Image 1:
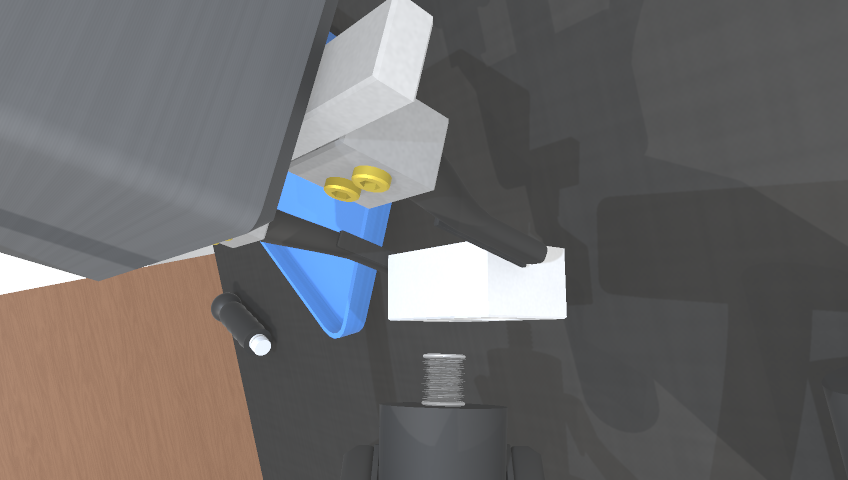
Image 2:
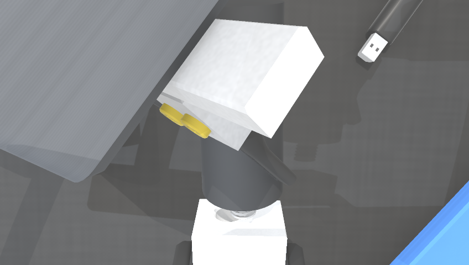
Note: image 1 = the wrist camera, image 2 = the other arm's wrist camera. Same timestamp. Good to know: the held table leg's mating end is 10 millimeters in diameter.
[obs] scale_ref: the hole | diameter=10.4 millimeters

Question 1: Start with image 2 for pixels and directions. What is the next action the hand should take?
Tilt the held table leg's tail end 3° farther from the camera, pivoting on its tip. Shift the held table leg 5.6 mm left and 10.3 mm farther from the camera. Then guide it straight in.
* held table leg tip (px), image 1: (444, 354)
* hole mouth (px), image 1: (494, 319)
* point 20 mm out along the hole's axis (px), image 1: (495, 409)
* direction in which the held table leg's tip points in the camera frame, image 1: [0.03, -0.98, 0.22]
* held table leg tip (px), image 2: (243, 211)
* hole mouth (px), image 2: (228, 212)
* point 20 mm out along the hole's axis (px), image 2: (228, 168)
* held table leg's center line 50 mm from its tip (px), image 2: (240, 78)
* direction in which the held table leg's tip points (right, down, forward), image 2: [0.03, 0.91, 0.42]
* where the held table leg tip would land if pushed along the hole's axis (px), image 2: (242, 229)
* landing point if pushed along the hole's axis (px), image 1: (444, 319)
